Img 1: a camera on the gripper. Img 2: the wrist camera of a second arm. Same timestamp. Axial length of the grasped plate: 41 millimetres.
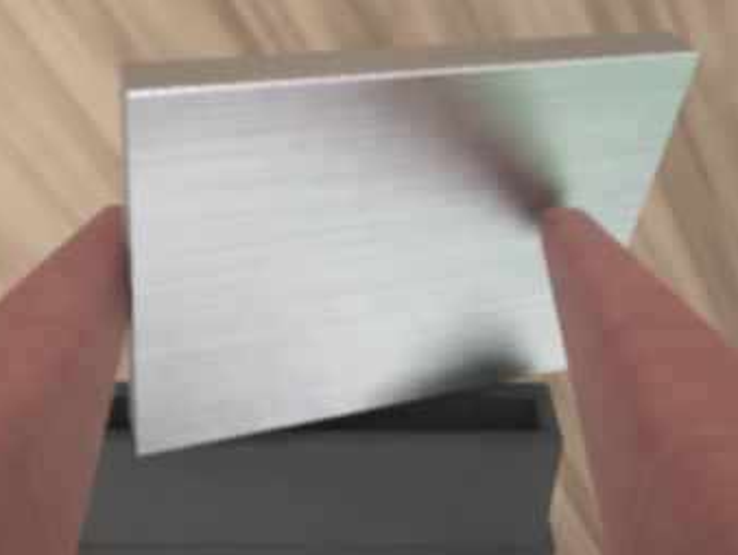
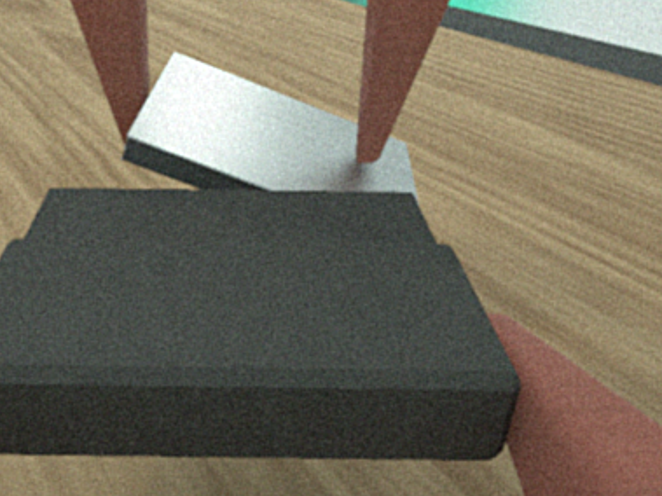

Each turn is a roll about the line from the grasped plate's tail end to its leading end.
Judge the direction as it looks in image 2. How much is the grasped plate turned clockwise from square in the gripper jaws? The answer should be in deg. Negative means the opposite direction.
19

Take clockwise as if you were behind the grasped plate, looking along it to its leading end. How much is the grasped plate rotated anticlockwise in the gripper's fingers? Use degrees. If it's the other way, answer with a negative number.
19

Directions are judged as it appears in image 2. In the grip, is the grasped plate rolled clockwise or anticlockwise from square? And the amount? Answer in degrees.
19° clockwise

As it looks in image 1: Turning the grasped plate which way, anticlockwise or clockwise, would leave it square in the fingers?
clockwise

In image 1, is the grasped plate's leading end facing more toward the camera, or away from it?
away
